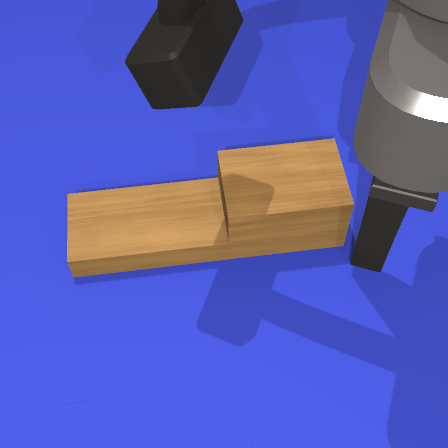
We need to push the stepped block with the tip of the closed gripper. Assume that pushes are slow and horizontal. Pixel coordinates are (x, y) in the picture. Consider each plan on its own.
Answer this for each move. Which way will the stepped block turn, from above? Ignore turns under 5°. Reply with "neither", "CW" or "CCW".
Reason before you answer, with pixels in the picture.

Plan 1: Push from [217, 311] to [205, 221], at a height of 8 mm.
Center of mass: [233, 208]
Looking along the push, its line passes 15 mm left of the center of mass.
Pushing on the left turns it clockwise.
Answer: CW

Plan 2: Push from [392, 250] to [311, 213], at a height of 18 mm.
Center of mass: [233, 208]
Looking along the push, its line passes 15 mm right of the center of mass.
Pushing on the right turns it counterclockwise.
Answer: CCW

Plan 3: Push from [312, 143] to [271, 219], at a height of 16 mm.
Center of mass: [233, 208]
Looking along the push, its line passes 20 mm left of the center of mass.
Pushing on the left turns it clockwise.
Answer: CW
